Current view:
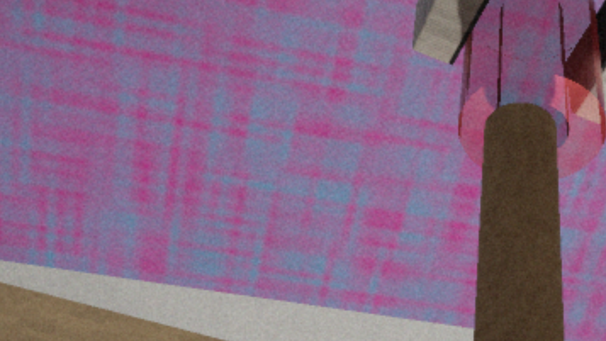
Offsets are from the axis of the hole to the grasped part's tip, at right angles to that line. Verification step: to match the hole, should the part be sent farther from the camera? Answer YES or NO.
YES
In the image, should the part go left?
No
